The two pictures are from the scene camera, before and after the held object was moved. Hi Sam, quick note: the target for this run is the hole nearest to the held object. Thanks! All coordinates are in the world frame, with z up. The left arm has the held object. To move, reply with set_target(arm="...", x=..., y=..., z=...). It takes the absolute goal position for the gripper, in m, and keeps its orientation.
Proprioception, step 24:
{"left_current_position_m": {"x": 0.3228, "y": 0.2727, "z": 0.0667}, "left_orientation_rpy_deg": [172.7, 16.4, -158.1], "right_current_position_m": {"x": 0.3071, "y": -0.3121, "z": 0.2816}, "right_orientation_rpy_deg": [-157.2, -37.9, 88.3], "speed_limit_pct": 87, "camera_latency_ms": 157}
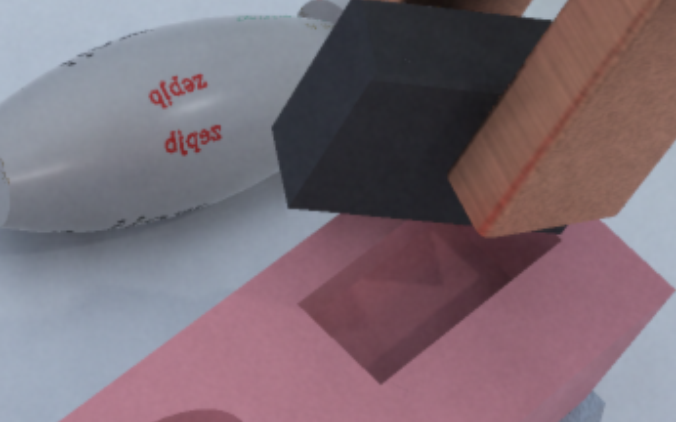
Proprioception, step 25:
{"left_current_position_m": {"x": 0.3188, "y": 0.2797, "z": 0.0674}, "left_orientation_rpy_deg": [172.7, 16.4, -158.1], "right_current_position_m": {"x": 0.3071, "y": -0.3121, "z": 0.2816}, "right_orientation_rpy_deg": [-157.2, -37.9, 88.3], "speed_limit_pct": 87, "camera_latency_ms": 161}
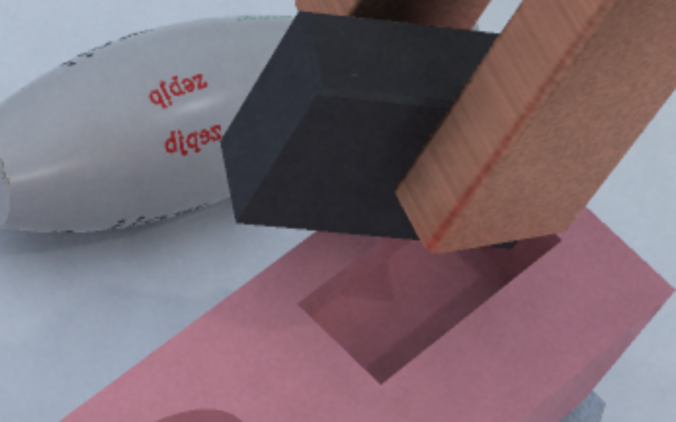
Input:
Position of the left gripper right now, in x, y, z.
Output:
{"x": 0.3188, "y": 0.2797, "z": 0.0674}
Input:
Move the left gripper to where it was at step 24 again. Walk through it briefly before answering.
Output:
Now at {"x": 0.3188, "y": 0.2797, "z": 0.0674}
Move by {"x": 0.0040, "y": -0.0070, "z": -0.0007}
x: 0.3188 + 0.0040 = 0.3228
y: 0.2797 - 0.0070 = 0.2727
z: 0.0674 - 0.0007 = 0.0667
=> set_target(arm="left", x=0.3228, y=0.2727, z=0.0667)
